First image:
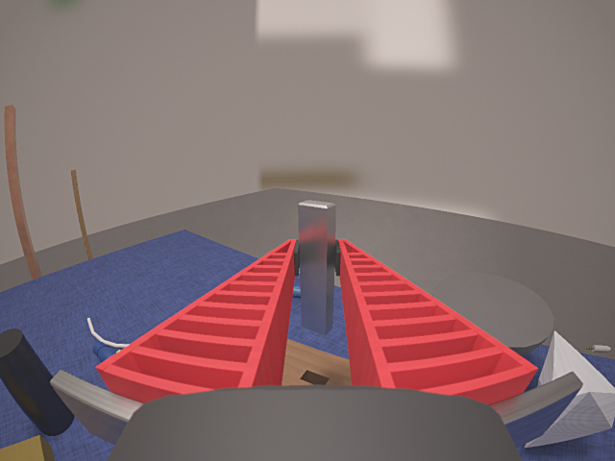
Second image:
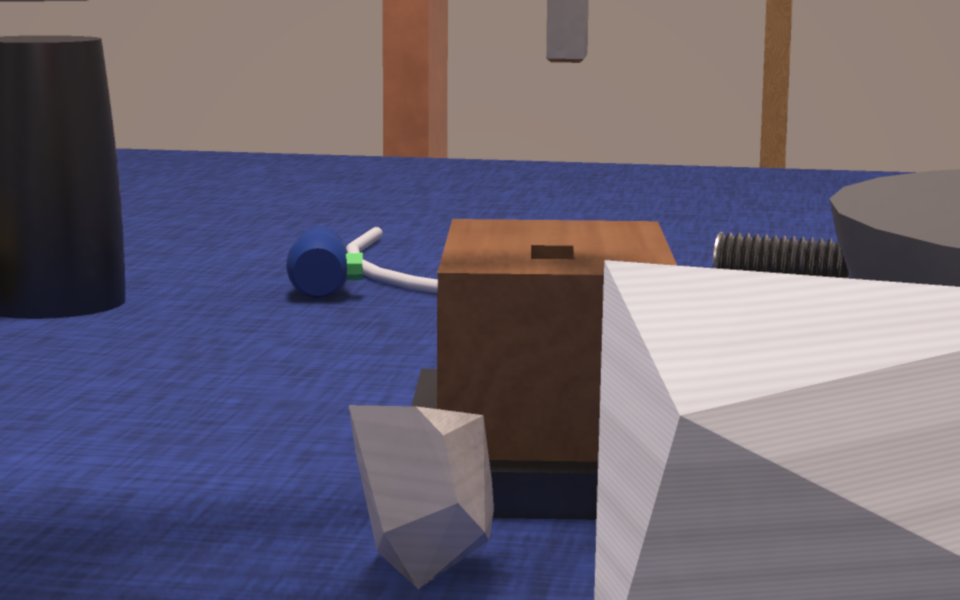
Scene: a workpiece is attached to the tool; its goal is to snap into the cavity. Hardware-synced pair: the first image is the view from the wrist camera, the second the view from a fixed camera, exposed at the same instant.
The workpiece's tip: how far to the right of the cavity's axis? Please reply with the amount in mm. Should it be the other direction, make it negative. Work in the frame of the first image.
+1.4
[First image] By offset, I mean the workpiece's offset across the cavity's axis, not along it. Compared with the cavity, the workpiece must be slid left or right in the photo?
Left
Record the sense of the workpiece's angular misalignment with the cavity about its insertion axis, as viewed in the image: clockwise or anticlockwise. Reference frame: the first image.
clockwise
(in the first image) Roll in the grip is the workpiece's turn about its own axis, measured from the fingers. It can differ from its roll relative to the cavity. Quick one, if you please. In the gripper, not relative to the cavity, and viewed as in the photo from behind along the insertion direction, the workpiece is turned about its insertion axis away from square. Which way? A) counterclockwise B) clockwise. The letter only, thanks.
B
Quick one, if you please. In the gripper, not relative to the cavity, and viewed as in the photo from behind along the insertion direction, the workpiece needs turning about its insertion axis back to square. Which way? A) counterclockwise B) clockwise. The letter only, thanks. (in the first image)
A
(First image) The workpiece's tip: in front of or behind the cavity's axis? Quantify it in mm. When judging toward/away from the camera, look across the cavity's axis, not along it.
behind, 2.4 mm
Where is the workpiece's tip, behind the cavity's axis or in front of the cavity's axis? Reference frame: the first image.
behind
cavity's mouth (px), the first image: (314, 378)
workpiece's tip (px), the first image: (317, 328)
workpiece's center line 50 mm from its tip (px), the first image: (317, 255)
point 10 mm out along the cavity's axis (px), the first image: (314, 369)
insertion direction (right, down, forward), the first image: [0.02, 0.95, 0.31]
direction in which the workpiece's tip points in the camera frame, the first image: [0.02, 0.95, 0.31]
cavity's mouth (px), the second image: (552, 252)
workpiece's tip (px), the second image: (567, 60)
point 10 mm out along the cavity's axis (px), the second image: (553, 211)
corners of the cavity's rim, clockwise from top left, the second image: (530, 245), (573, 245), (575, 259), (530, 258)
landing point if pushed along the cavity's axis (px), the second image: (563, 252)
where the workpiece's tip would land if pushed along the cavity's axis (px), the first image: (316, 376)
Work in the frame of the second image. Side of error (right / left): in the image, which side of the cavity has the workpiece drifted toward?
Right
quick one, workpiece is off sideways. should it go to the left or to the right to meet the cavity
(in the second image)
to the left
